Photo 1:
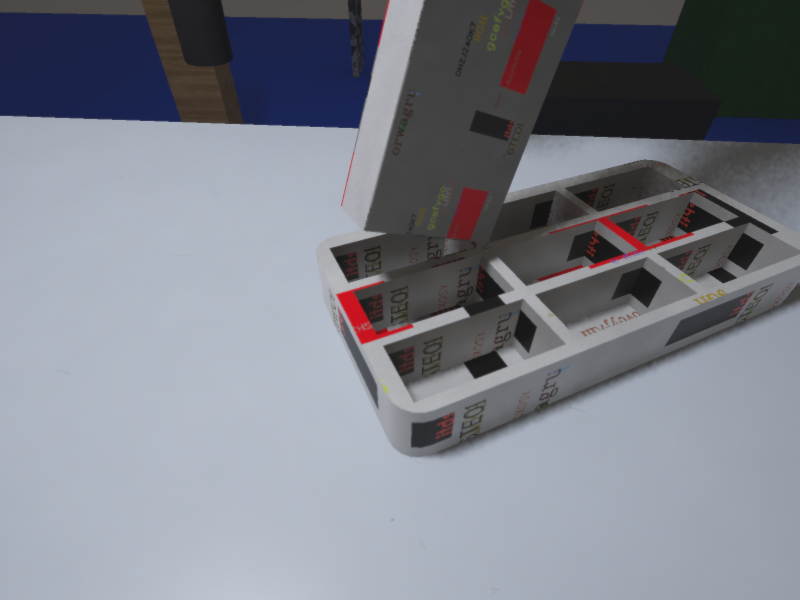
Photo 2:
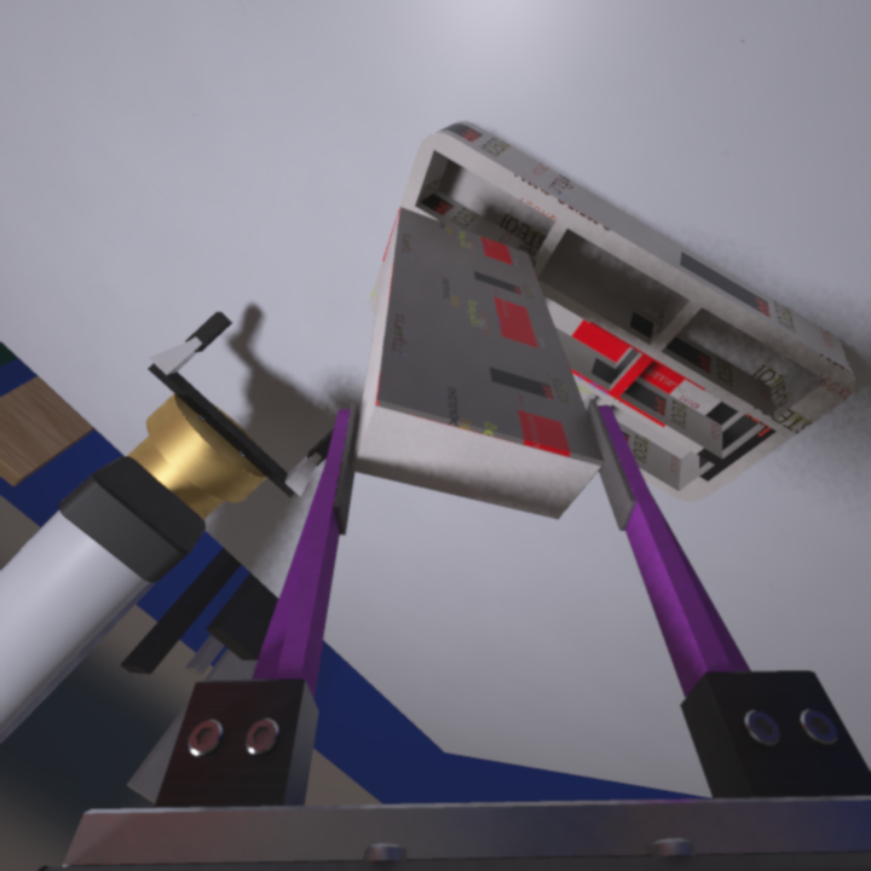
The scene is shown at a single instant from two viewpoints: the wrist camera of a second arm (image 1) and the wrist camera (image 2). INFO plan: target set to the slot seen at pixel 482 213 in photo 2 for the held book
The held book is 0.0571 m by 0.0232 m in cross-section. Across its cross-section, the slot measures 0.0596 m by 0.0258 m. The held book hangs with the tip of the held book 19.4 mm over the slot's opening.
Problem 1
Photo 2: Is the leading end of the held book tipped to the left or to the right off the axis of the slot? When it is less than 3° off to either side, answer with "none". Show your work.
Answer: Leading end at (455, 255)
50 mm back along its center line: (461, 311)
If it were straight, that would be at (407, 305)
The difference has a component of 51.4 px to the right
At about 2.62 px/mm, that's 51.4 / 2.62 = 19.6 mm
Its rear end leans asin(19.6 / 50) = 23° that way, so its leading end points to the left
So: left
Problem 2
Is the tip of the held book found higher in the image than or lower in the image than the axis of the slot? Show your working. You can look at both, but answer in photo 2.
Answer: Leading end at (455, 255), slot at (482, 213)
Gap along the axis ≈ 19.4 mm
Pushed straight in, it lands at (470, 240)
Its miss has a component of 28.5 px toward the bottom of the picture
Scale that way ≈ 2.29 px/mm
Offset = 28.5 / 2.29 = 12.4 mm
So: lower
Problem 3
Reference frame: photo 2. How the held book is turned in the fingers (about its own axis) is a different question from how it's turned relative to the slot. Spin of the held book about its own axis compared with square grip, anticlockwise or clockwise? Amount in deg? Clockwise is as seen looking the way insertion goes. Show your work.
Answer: Across its leading end, its midline runs from (393, 233) to (514, 276)
Square in the fingers, that would run from (390, 256) to (520, 254)
So it's rolled about 21° clockwise
So: clockwise, 21°
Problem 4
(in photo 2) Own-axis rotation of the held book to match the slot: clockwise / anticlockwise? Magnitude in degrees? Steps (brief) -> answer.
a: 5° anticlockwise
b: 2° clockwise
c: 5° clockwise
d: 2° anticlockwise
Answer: Across its leading end, its midline runs from (393, 233) to (514, 276)
Matched to the slot, that would run from (393, 231) to (513, 278)
So it's rolled about 2° anticlockwise
So: b
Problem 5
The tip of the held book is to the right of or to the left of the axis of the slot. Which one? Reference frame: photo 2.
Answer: left
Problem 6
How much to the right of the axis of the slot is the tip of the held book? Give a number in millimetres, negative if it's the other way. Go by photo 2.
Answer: -4.7
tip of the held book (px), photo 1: (416, 226)
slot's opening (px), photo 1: (402, 247)
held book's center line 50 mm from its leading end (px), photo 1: (458, 93)
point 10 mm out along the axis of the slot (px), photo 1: (402, 228)
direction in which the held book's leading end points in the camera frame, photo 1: [-0.28, 0.86, 0.43]
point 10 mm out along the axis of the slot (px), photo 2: (474, 220)
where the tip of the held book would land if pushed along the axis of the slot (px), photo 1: (415, 264)
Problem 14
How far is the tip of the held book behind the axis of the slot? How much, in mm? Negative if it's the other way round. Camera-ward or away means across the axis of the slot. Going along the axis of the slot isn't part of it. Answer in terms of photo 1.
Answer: -11.9
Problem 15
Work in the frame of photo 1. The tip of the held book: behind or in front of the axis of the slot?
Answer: in front
